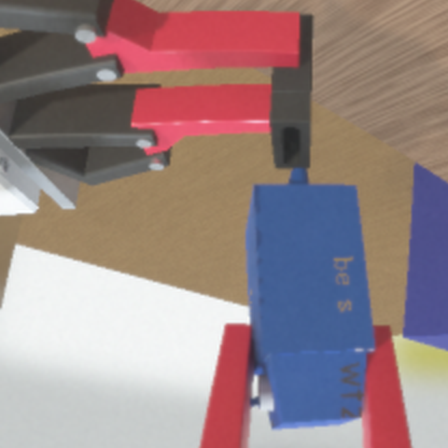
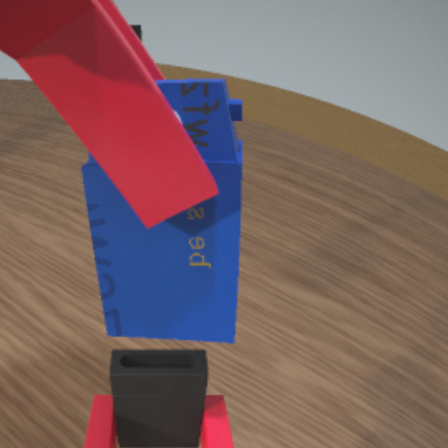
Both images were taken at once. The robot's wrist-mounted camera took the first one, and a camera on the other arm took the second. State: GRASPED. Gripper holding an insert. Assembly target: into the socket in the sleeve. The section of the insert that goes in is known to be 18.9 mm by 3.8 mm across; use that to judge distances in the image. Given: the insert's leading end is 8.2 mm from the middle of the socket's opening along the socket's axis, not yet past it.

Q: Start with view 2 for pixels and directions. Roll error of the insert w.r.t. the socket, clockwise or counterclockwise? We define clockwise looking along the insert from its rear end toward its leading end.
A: Clockwise

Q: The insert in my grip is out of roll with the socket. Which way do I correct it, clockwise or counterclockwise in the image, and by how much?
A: Counterclockwise, by 10°.

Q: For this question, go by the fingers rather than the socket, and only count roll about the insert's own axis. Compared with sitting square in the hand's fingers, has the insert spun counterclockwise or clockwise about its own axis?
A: Clockwise

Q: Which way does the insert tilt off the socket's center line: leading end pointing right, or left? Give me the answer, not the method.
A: Right

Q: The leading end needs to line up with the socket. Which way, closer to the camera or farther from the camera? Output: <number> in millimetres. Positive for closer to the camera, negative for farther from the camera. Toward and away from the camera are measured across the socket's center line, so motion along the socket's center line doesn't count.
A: 1.1

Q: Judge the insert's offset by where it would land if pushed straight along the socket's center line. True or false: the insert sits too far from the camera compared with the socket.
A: True

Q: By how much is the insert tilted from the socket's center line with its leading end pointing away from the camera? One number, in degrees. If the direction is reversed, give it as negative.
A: -5

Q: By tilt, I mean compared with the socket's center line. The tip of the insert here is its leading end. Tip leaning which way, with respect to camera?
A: Toward the camera.

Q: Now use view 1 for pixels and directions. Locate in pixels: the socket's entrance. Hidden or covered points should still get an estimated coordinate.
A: (291, 147)

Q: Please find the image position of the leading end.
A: (294, 186)

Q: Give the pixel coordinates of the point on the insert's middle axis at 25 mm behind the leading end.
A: (302, 283)

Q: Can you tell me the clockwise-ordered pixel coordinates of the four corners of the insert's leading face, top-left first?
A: (292, 167), (308, 168), (296, 202), (282, 202)

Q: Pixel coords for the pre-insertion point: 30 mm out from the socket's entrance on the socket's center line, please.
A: (287, 267)

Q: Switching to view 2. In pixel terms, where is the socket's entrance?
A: (158, 360)

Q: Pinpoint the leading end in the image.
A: (178, 333)

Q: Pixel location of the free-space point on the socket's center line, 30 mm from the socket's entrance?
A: (158, 256)

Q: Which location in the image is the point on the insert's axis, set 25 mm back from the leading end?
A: (173, 235)

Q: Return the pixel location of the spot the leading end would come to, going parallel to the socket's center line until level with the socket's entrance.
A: (177, 358)

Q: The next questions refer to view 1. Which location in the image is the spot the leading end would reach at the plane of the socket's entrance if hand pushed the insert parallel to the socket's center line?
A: (295, 156)
